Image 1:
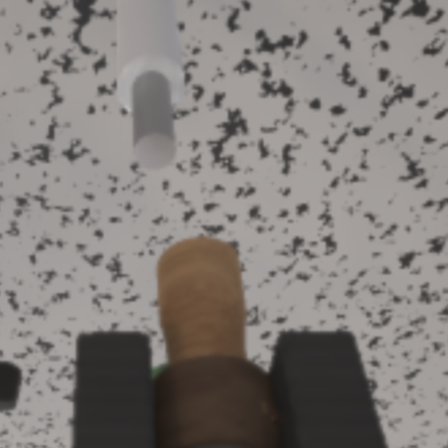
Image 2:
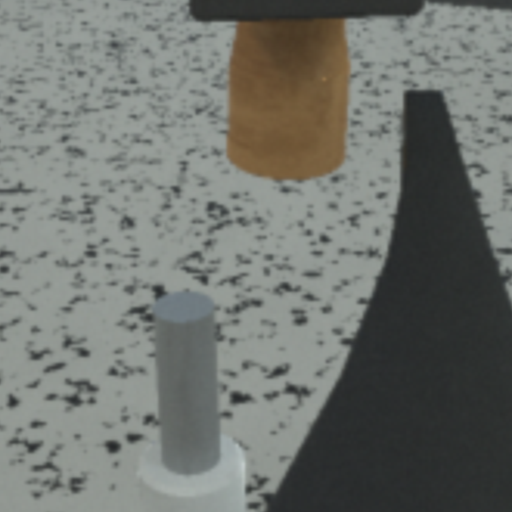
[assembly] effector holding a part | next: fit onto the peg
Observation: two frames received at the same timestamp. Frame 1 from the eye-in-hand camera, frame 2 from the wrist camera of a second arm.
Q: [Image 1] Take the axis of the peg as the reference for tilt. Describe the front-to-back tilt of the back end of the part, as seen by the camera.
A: Leaning away from the camera
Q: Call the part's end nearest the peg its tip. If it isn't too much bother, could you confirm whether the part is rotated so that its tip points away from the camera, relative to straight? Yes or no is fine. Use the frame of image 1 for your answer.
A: No
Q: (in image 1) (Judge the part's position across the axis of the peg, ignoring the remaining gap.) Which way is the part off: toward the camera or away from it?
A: Away from the camera, 10.7 mm.
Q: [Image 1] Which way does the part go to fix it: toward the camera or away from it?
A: Toward the camera, 10.7 mm.
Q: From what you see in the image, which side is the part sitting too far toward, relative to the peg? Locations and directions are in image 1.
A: The right
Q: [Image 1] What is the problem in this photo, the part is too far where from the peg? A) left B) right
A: B
